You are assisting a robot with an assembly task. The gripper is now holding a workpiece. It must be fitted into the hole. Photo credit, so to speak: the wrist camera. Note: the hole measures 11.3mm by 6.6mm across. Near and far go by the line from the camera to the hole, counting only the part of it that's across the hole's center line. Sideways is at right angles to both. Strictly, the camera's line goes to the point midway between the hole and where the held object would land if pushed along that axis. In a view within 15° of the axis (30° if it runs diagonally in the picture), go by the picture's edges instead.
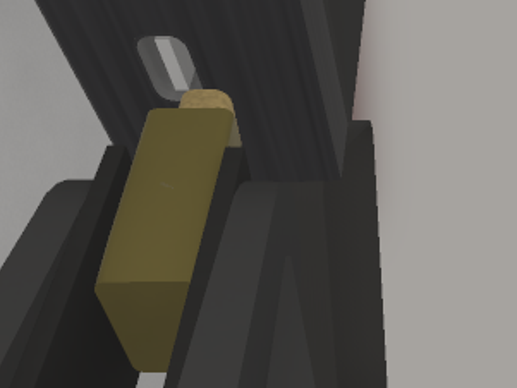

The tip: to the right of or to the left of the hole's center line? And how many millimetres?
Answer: Right, 6.8 mm
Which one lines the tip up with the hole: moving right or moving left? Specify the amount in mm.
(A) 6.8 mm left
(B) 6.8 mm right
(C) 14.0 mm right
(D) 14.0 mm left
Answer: A
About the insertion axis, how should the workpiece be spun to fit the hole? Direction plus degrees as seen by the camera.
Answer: CCW 4°
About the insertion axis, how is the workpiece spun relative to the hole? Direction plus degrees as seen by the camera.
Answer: CW 4°
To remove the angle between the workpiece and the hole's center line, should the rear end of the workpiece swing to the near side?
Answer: No
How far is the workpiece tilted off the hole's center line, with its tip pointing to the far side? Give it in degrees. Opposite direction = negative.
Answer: 4
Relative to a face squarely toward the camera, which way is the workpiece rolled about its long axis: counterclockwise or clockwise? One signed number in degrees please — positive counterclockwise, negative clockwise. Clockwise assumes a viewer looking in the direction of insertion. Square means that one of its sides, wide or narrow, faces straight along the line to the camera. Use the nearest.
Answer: 20
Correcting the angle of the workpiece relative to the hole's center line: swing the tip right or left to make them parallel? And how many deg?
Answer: Right, 1°
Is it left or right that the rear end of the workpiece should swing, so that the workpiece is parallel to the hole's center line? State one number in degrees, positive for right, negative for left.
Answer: -1
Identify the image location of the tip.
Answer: [212, 121]
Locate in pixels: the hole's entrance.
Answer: [170, 69]
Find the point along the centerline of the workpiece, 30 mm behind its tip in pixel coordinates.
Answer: [167, 315]
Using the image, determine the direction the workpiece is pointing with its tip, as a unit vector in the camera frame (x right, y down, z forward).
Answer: [-0.02, -0.74, 0.67]
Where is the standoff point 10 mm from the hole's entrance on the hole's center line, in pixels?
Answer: [153, 122]
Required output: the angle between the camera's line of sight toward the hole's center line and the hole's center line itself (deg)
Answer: 45°
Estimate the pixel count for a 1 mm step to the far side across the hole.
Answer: 5.4
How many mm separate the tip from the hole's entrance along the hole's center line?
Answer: 8.3 mm
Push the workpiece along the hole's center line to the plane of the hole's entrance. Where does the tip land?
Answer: [224, 77]
